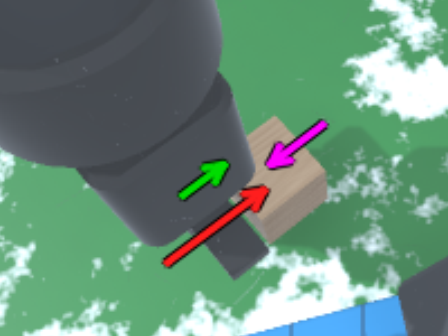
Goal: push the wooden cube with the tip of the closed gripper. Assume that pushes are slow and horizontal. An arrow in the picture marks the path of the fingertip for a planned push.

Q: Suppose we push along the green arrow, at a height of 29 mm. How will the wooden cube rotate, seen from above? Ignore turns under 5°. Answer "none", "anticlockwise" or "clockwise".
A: clockwise
